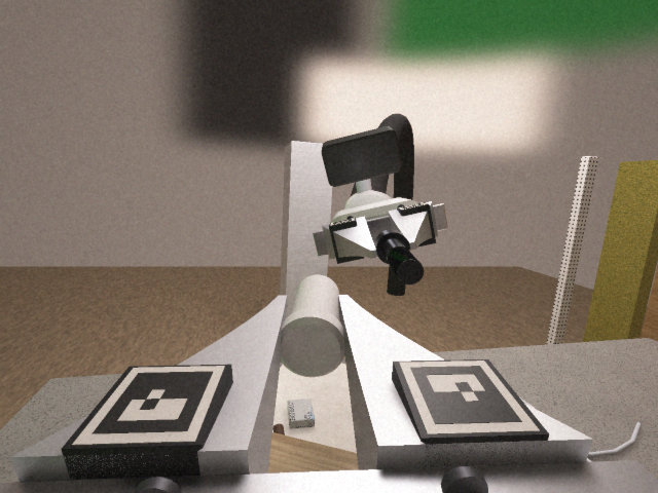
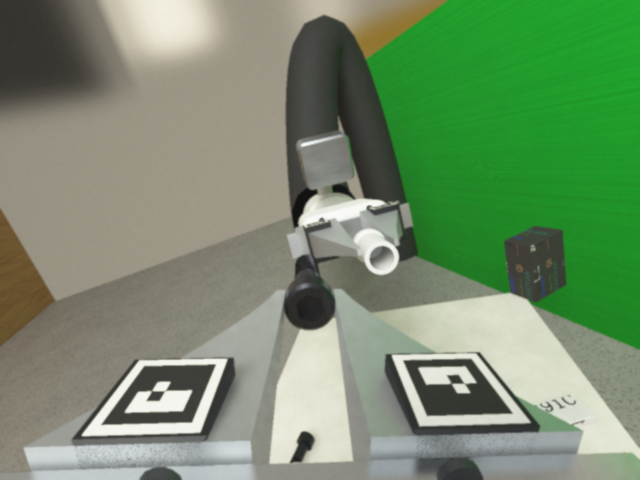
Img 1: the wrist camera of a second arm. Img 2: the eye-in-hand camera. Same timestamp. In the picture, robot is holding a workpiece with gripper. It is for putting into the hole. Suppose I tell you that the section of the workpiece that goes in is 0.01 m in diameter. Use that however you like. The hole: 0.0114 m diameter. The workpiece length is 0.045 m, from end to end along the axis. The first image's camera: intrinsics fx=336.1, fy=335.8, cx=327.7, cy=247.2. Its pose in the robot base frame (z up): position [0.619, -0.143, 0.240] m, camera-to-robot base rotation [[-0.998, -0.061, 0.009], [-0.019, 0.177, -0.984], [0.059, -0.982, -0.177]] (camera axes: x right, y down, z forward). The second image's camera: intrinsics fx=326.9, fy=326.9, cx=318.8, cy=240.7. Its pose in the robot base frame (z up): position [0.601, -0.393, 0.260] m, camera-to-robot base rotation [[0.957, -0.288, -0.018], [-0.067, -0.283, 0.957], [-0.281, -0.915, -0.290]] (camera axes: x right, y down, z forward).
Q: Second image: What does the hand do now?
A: Swing the workpiece's tail end 3.2° toward the top of the picture, pivoting on its leading end. Shift the workpiece 33.9 mm right and 1.4 mm toward the top of the picture. Then push it straight in.
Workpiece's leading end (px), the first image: (410, 272)
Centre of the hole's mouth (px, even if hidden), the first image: (317, 294)
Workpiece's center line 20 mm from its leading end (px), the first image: (399, 257)
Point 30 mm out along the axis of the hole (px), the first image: (321, 265)
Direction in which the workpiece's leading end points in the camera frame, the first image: [-0.01, 0.24, -0.97]
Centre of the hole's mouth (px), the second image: (381, 258)
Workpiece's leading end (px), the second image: (306, 264)
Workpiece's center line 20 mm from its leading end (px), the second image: (307, 280)
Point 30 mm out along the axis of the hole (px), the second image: (400, 276)
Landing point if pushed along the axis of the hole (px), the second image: (306, 261)
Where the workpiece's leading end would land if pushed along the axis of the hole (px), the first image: (414, 278)
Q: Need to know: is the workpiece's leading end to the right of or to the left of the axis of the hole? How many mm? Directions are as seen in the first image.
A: Right, 33.9 mm
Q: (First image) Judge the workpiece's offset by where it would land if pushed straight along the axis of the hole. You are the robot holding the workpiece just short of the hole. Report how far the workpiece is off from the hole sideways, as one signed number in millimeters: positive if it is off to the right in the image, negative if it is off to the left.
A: +33.9 mm
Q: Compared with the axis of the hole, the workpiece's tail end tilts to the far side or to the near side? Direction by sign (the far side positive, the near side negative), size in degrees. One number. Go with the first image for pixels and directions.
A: +3.2
